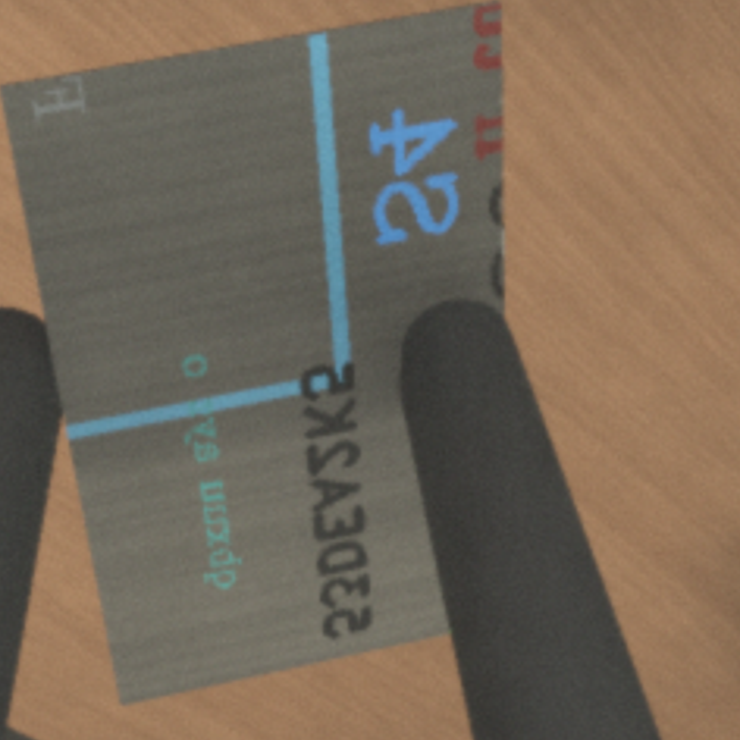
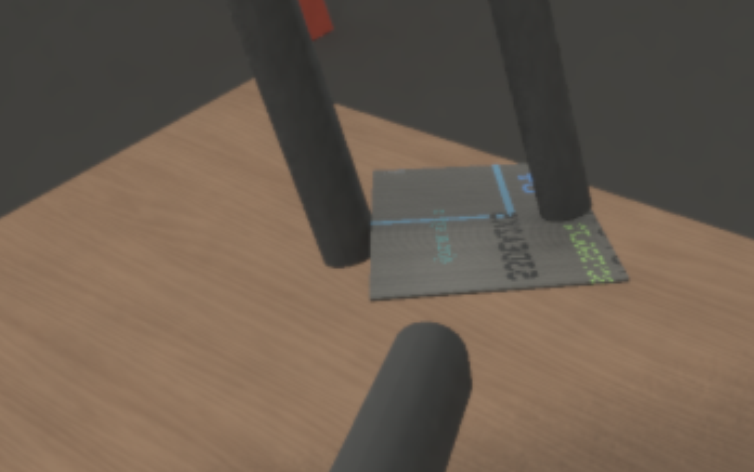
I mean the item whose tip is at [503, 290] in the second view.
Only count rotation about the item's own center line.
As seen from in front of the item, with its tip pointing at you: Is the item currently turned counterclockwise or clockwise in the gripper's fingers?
Clockwise
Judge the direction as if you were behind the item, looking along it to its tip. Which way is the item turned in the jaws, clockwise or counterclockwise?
Counterclockwise
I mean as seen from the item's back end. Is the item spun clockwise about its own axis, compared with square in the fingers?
No
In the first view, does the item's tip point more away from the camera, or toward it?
Away
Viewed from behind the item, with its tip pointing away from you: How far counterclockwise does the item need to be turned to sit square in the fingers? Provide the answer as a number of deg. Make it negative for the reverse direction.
-11.1
